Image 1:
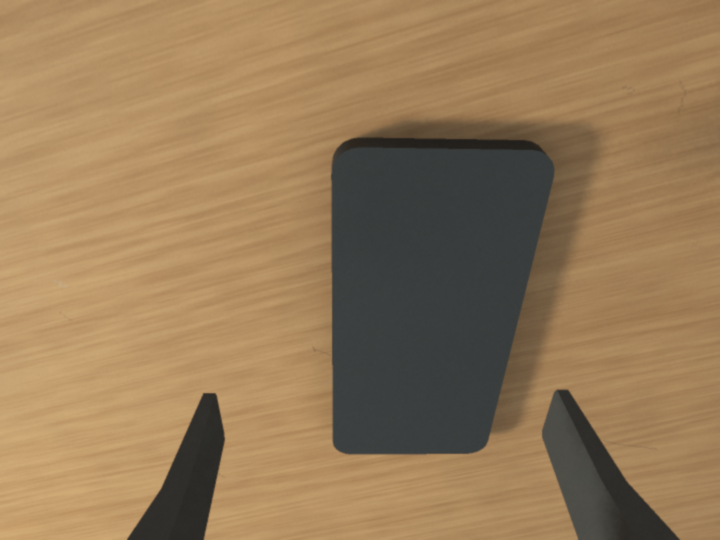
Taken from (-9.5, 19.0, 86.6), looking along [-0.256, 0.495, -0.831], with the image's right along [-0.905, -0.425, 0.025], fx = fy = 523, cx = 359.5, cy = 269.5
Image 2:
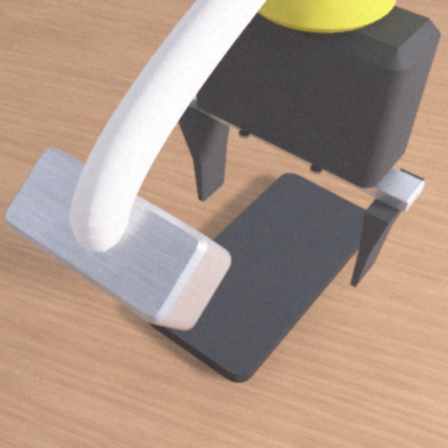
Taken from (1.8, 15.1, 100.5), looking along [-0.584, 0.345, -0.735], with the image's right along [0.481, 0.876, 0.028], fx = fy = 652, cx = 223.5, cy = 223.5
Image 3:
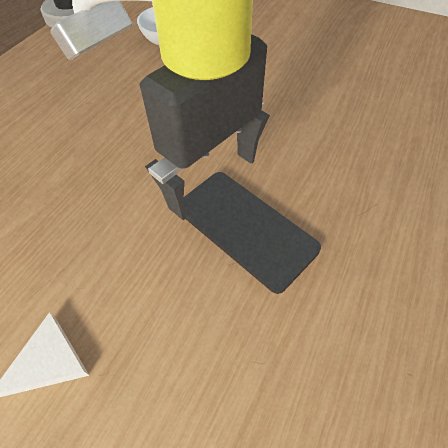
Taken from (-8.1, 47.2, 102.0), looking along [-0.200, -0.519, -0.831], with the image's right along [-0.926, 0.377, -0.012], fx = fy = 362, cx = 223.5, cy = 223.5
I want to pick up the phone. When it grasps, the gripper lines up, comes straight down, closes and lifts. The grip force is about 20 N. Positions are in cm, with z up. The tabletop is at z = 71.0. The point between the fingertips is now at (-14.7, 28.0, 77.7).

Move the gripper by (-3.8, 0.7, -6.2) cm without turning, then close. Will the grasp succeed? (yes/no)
no
